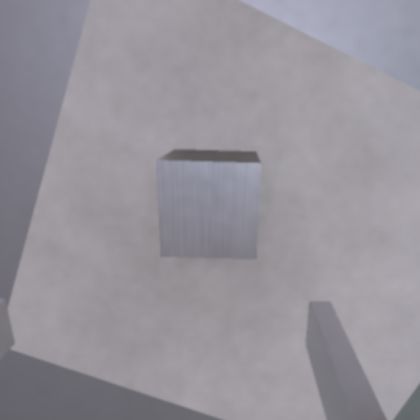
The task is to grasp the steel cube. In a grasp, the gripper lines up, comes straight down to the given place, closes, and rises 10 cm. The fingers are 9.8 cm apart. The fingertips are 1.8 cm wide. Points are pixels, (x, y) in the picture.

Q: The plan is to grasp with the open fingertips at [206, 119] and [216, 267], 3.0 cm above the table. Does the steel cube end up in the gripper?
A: Yes
